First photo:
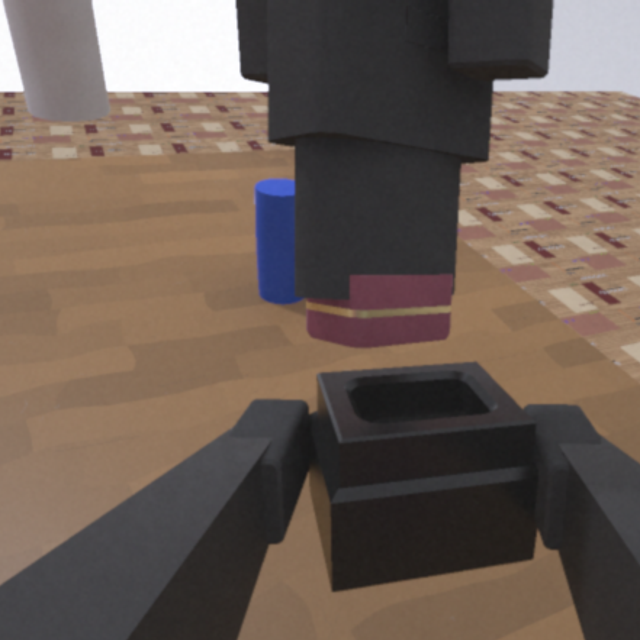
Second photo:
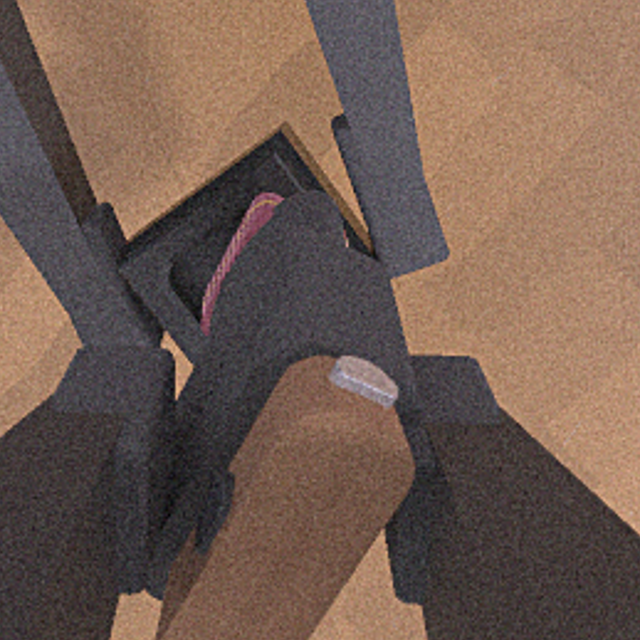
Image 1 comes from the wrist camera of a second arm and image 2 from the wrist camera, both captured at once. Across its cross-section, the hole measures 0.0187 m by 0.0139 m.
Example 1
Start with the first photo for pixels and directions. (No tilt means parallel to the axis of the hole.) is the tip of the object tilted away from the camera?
no

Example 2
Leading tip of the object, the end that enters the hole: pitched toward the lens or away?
Toward the lens

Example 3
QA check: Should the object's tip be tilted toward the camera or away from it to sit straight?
The tip should be tilted 11° away from the camera.

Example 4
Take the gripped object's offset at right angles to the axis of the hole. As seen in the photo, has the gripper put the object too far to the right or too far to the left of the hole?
It has put it too far to the left.

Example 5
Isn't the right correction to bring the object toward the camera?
No

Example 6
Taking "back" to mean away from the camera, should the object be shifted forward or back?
back
